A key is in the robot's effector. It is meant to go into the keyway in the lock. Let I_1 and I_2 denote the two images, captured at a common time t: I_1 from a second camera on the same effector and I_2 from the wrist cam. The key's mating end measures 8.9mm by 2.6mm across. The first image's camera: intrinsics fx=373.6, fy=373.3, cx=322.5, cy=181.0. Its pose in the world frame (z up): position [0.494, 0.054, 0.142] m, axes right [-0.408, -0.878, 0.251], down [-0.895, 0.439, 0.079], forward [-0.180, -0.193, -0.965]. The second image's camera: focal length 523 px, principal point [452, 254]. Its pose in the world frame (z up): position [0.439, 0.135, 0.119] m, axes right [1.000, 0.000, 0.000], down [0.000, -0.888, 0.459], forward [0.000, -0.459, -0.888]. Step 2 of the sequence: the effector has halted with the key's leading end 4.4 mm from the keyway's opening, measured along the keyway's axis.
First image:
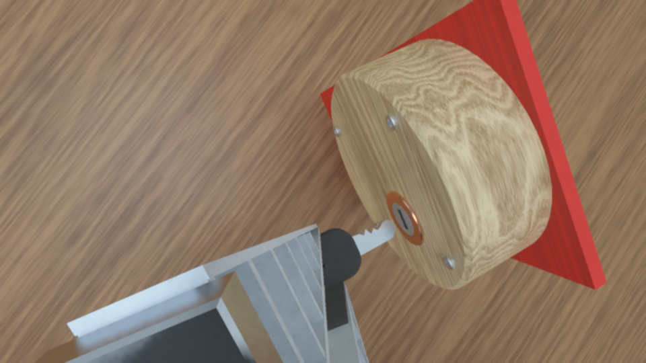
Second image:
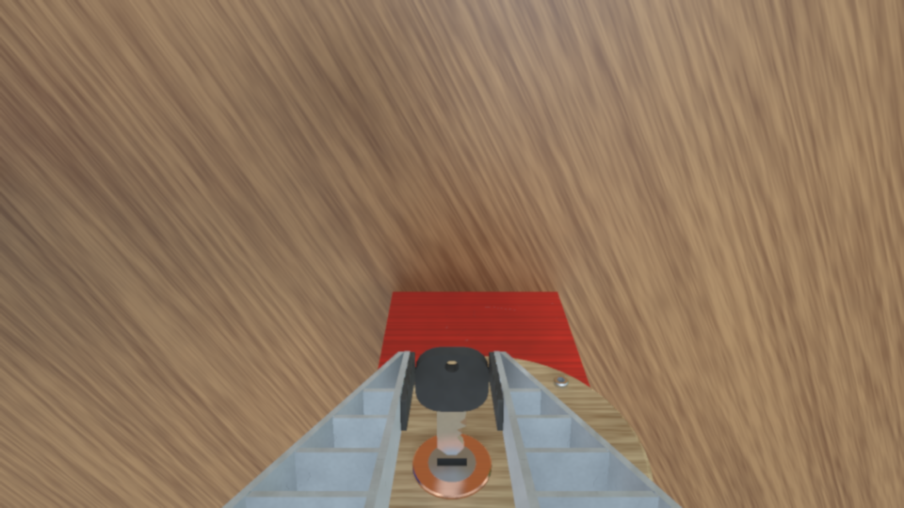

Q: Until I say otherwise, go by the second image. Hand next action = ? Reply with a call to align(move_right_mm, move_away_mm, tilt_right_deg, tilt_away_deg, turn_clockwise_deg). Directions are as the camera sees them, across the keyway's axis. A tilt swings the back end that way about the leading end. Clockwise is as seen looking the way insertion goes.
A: align(0.0, -0.2, 0, 0, 0)
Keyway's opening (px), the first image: [402, 219]
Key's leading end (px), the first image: [393, 224]
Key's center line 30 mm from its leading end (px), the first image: [329, 259]
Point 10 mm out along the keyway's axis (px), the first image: [382, 230]
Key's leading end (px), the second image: [452, 451]
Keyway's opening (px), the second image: [452, 462]
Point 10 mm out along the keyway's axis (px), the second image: [452, 438]
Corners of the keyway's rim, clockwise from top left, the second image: [437, 458], [466, 458], [467, 466], [436, 466]
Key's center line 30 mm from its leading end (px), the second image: [451, 375]
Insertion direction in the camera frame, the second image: [0.00, 0.89, 0.46]
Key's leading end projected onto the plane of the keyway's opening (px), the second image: [452, 461]
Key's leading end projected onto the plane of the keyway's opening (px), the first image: [402, 219]
